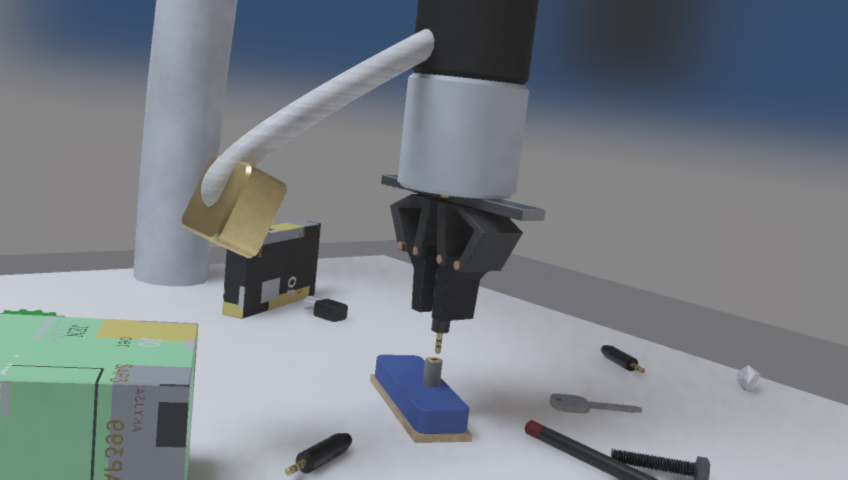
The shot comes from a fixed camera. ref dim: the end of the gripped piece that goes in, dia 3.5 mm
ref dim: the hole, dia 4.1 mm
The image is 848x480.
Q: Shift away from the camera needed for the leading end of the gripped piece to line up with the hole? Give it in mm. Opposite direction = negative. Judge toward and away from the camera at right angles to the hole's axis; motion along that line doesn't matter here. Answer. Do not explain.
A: -2.7
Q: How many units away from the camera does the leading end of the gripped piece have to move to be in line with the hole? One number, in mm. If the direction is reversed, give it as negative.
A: -2.7
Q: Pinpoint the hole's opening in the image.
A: x=434, y=359
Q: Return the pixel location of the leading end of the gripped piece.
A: x=437, y=353
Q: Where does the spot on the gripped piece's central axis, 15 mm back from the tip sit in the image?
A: x=440, y=328
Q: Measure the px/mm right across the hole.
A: 1.8
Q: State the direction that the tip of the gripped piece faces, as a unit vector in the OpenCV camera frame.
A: [-0.10, 0.96, 0.26]
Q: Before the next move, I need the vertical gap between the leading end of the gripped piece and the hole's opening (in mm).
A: 3.1 mm
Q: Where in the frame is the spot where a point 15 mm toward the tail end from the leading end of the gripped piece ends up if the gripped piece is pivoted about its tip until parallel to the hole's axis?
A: x=440, y=327
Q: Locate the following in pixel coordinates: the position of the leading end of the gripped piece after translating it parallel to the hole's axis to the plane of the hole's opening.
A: x=437, y=358
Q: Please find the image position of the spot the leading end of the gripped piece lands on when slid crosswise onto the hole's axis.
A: x=434, y=354
